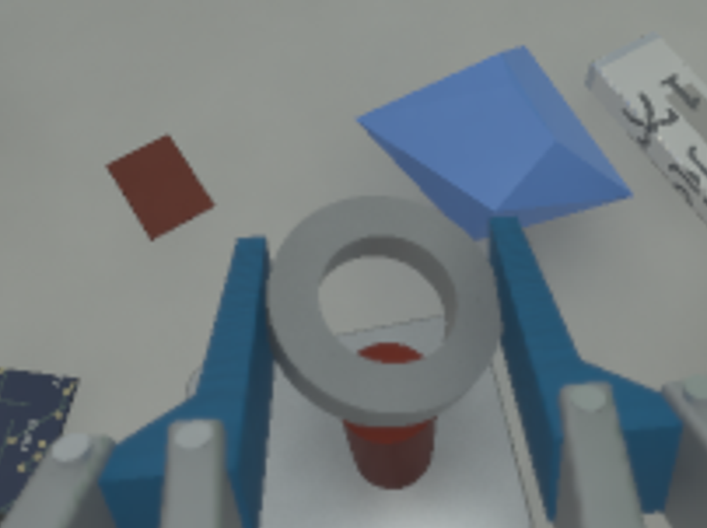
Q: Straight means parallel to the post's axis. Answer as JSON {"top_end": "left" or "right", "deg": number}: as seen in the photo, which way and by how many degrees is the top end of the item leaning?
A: {"top_end": "right", "deg": 14}
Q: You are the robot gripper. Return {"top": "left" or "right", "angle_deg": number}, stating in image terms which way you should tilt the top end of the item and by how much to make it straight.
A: {"top": "left", "angle_deg": 14}
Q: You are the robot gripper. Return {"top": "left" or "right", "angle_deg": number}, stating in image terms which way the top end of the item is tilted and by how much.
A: {"top": "right", "angle_deg": 14}
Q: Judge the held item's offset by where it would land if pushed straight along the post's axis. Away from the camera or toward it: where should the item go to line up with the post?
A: Toward it
